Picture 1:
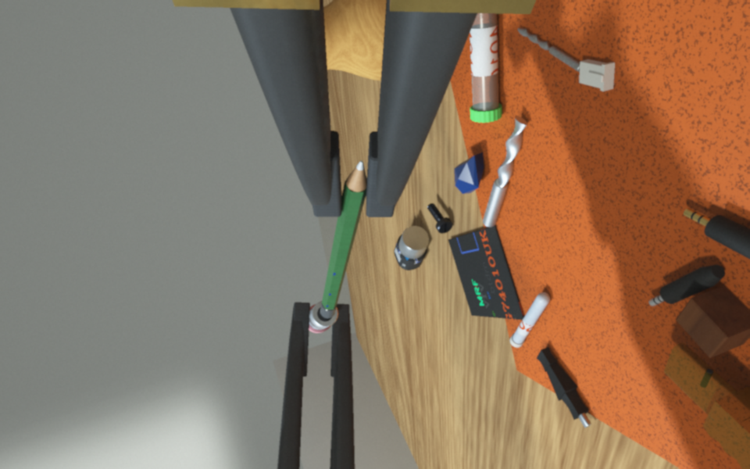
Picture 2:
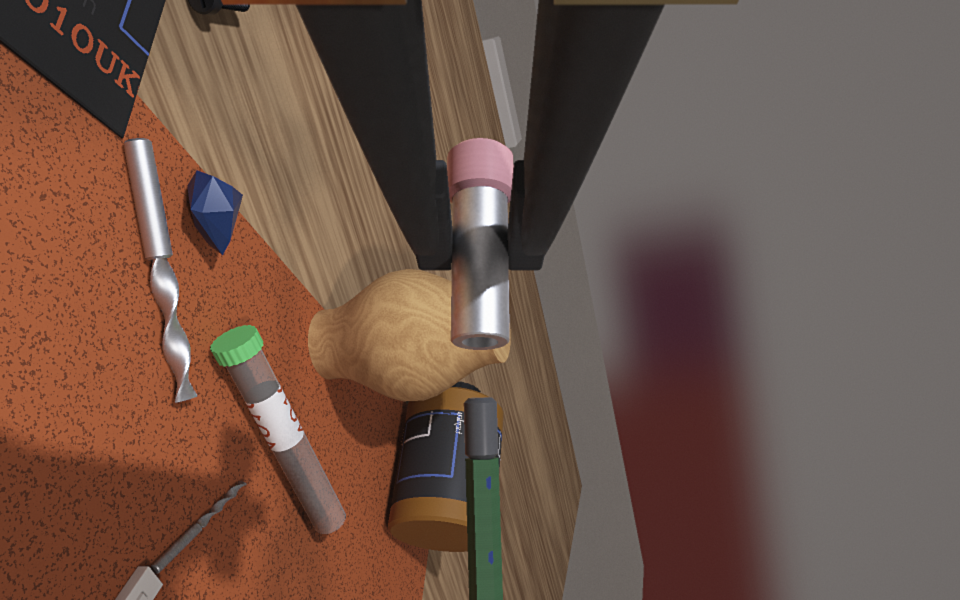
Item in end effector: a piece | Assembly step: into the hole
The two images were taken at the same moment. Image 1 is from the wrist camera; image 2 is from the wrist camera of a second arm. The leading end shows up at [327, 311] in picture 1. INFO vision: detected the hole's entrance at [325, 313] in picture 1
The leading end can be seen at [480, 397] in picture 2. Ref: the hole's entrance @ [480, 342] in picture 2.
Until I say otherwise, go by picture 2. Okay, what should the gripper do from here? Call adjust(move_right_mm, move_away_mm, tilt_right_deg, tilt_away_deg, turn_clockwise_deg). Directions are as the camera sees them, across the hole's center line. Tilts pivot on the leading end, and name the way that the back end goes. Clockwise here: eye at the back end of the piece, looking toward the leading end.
adjust(0.0, 0.0, -2, -14, 0)
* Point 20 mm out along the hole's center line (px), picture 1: [329, 310]
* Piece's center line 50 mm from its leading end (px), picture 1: [336, 272]
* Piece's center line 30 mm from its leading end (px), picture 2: [484, 541]
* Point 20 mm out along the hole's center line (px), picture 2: [480, 433]
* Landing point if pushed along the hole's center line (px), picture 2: [480, 342]
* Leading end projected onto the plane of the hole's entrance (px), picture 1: [325, 313]
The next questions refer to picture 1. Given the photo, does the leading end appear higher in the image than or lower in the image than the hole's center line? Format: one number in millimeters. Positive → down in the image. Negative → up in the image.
0.0
